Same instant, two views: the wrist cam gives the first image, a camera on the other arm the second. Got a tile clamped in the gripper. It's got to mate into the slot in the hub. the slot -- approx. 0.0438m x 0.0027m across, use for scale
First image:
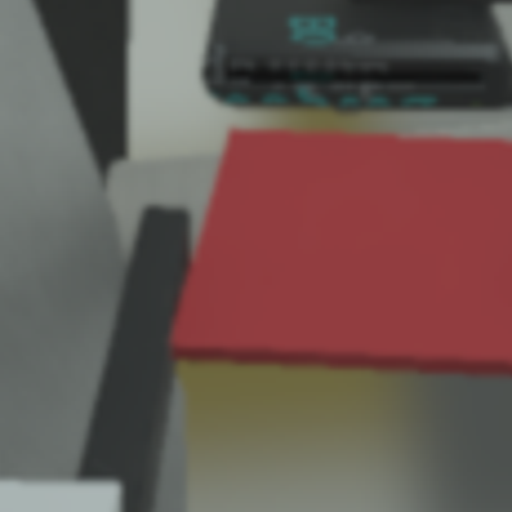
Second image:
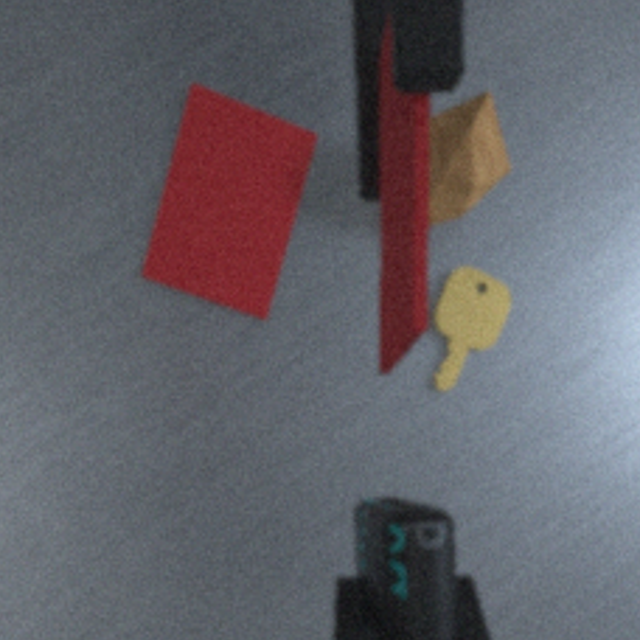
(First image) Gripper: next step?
Swing the tile's rear end 2° right and 3° away from the camera, pivoting on its leading end. Shift the tile 2.1 mm left. Then slide it straight in.
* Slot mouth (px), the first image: (355, 78)
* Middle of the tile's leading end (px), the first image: (374, 140)
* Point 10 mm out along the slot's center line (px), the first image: (357, 101)
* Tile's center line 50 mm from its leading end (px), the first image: (374, 301)
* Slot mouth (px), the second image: (398, 502)
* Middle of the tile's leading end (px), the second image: (399, 355)
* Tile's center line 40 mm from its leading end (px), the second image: (401, 122)
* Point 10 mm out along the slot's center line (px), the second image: (396, 449)
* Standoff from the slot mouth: 26.7 mm
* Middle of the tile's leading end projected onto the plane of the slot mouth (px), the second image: (404, 503)
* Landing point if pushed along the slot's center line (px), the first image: (367, 74)

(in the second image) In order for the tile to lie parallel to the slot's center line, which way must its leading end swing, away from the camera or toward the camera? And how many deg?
Away, 3°
